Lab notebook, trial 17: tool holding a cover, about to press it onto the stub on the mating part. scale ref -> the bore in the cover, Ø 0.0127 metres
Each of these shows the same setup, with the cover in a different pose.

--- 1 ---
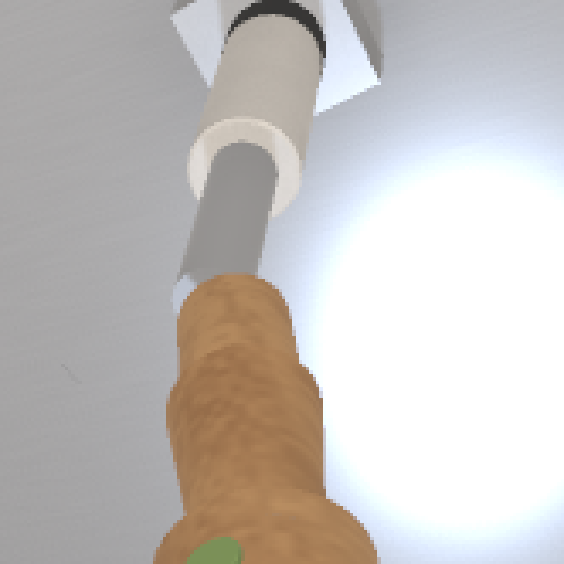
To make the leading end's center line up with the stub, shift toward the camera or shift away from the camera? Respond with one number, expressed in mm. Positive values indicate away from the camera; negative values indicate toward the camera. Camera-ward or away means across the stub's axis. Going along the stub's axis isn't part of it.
2
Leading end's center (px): x=233, y=325

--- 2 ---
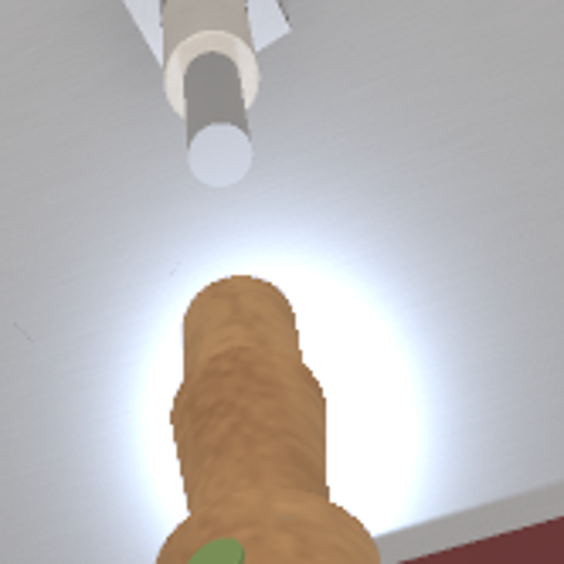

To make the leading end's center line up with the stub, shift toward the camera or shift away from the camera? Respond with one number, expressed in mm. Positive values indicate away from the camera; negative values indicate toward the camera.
0
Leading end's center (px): x=238, y=327

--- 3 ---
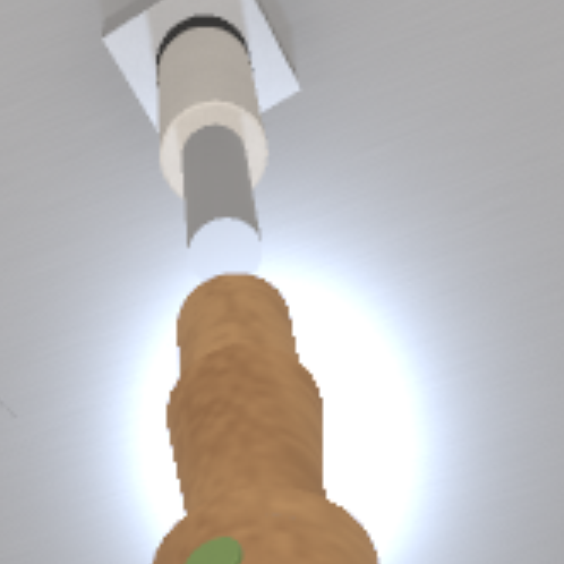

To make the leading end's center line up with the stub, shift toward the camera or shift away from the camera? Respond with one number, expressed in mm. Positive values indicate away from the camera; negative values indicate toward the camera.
0
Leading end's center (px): x=233, y=325

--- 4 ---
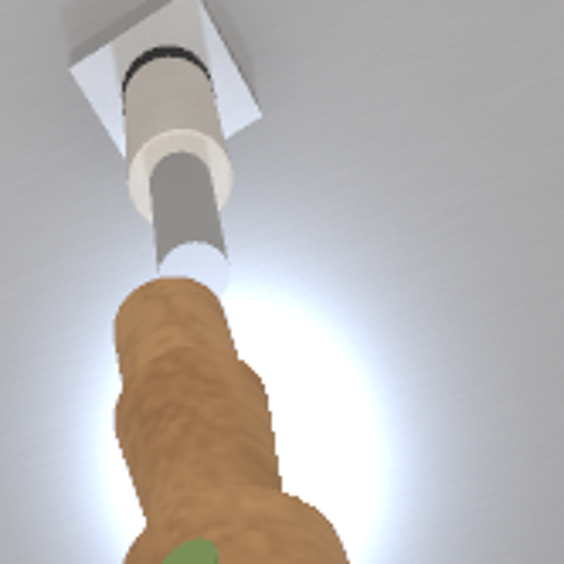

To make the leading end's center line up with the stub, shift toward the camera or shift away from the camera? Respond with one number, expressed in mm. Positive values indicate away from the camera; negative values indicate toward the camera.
6
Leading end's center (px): x=169, y=328

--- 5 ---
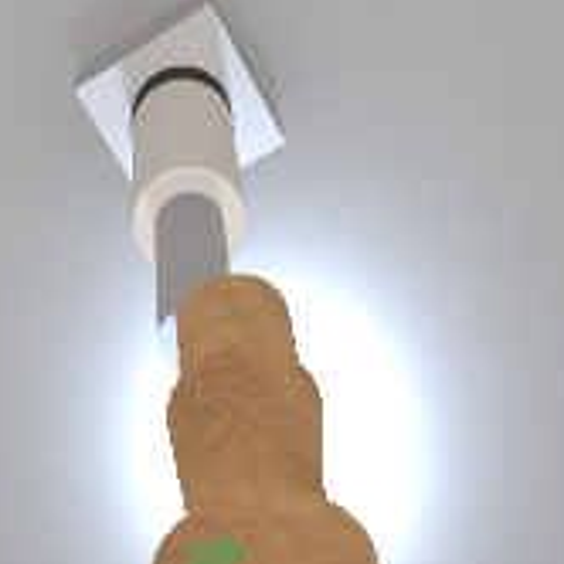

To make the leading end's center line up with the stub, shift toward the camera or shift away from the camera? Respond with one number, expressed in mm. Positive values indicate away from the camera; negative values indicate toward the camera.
2
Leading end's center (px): x=233, y=325

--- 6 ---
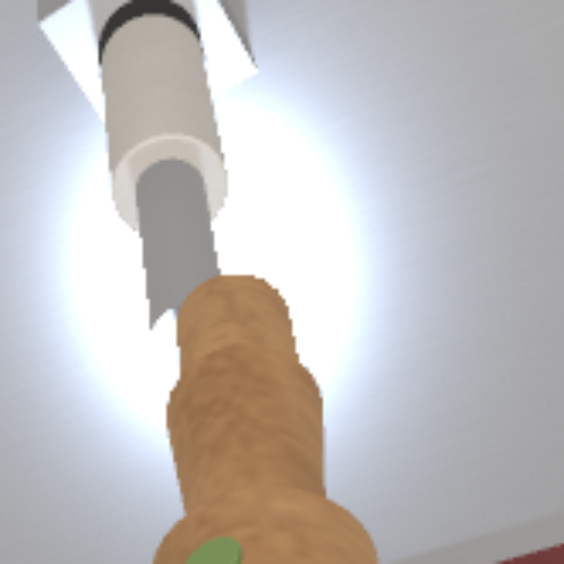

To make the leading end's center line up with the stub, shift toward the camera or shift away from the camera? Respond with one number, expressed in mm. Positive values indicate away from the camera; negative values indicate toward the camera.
2
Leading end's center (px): x=233, y=325

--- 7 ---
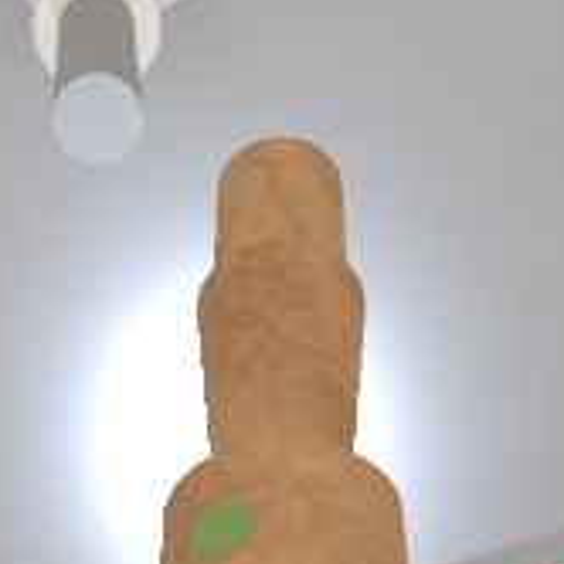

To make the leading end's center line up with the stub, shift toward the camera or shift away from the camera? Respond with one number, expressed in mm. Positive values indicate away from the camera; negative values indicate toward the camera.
-13
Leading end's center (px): x=279, y=191
